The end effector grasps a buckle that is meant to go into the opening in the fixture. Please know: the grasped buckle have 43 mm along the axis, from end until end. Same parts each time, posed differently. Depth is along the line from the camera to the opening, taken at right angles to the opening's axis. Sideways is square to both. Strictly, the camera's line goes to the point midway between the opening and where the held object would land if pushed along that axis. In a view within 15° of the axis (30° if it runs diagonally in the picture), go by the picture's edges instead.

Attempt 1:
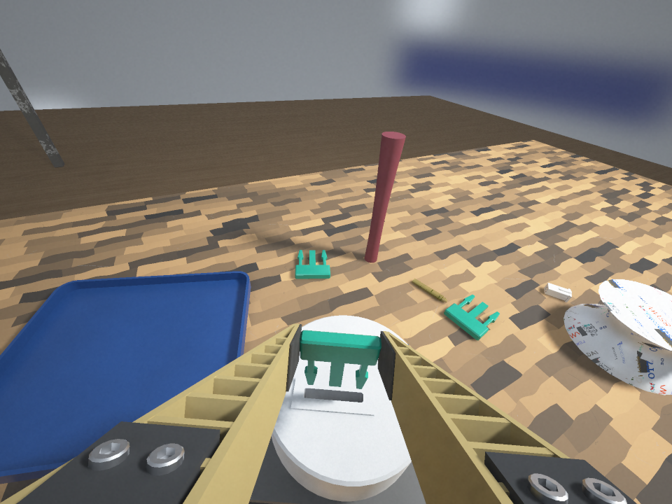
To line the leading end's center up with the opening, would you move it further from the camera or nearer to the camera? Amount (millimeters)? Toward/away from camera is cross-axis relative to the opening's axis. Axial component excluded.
0.0 mm
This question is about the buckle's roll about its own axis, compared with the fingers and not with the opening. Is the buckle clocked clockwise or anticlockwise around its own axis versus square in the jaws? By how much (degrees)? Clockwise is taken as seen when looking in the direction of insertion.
0 deg
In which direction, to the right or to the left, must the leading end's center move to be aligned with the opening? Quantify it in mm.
0.0 mm

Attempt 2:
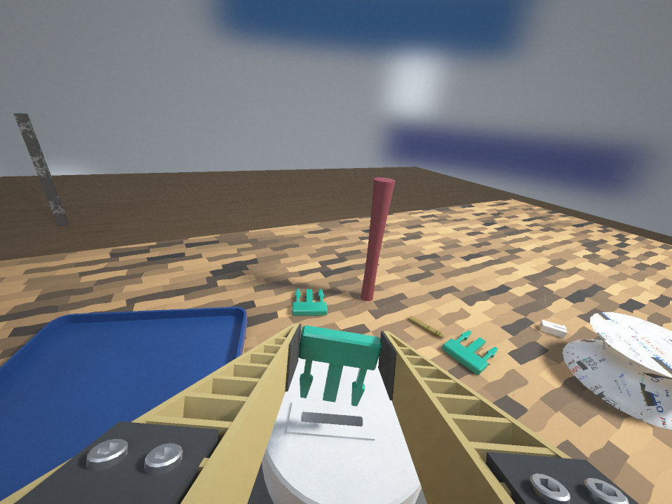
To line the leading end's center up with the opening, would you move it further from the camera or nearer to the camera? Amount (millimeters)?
1.5 mm further
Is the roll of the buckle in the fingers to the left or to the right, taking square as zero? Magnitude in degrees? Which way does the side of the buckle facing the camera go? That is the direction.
1 deg left
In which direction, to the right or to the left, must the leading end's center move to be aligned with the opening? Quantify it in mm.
2.5 mm right

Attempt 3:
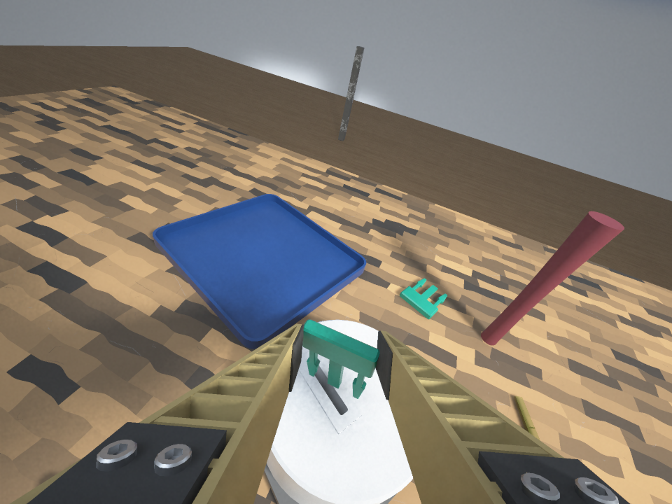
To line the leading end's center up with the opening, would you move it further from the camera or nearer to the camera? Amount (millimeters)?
2.2 mm further
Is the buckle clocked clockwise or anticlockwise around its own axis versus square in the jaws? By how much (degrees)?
22 deg clockwise
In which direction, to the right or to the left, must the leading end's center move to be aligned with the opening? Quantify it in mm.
3.4 mm left

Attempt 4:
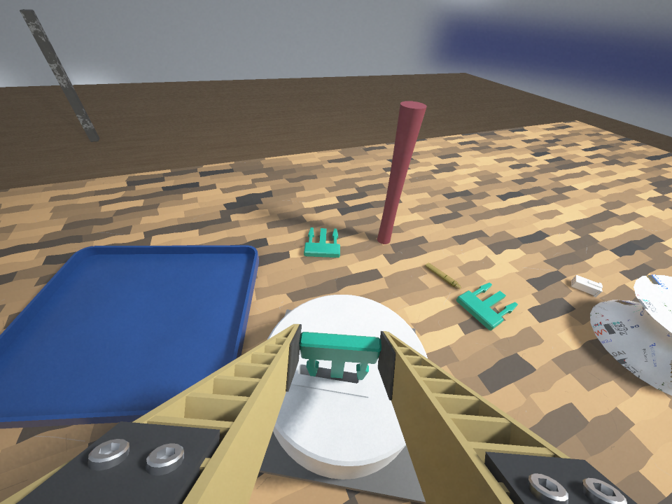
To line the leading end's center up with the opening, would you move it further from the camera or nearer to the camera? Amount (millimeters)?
0.3 mm further
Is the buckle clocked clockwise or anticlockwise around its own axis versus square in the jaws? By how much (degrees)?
0 deg
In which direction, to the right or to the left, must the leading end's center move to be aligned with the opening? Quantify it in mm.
4.7 mm left
